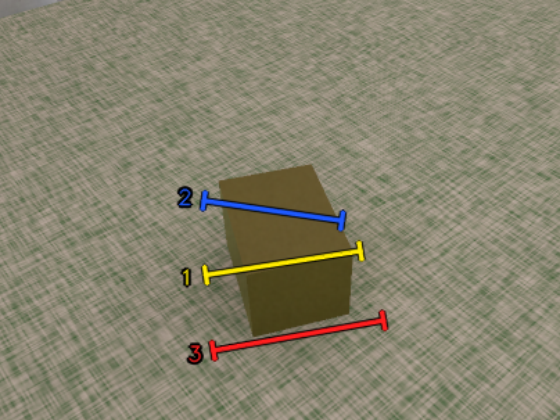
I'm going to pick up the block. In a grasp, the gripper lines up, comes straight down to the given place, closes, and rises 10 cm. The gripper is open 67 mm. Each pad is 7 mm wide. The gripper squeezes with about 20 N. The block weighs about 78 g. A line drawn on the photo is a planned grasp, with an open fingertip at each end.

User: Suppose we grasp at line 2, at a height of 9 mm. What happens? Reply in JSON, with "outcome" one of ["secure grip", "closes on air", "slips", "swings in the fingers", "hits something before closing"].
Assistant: {"outcome": "slips"}
